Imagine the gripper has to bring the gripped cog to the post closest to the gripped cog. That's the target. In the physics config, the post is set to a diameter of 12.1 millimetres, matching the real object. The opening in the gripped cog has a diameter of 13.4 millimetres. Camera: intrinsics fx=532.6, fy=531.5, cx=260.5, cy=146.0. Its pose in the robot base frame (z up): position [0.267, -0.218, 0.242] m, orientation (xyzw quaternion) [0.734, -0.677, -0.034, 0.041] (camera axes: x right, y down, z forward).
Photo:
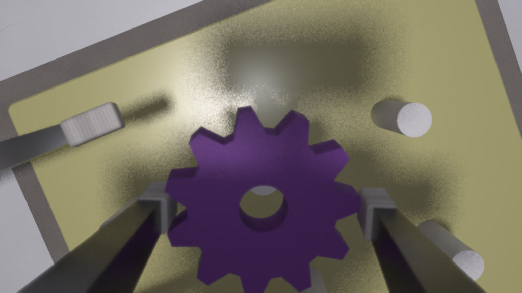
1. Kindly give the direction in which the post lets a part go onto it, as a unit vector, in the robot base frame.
[0.00, 0.00, -1.00]
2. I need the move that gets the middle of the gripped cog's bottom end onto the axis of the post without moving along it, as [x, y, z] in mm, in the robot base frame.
[0.2, -1.0, 0.0]
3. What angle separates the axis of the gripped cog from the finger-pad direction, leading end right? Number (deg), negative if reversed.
-5.8
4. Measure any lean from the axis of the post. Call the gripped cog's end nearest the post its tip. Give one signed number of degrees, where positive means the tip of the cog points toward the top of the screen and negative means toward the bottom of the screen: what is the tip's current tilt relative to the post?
6.0
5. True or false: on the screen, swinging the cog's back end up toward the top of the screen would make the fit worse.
False
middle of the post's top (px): (263, 178)
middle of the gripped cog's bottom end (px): (260, 196)
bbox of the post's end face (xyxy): [245, 161, 280, 195]
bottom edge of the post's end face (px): (263, 195)
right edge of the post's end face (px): (280, 178)
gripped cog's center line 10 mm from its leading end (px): (263, 207)
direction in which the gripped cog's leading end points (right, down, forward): [-0.07, -0.21, 0.98]
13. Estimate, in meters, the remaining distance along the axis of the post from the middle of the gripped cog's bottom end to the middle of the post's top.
Can't tell exactly when looking along the axis: about 0.0150 to 0.0340 m. A side view would settle it.
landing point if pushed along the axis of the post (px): (260, 178)
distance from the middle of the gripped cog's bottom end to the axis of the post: 0.0010 m
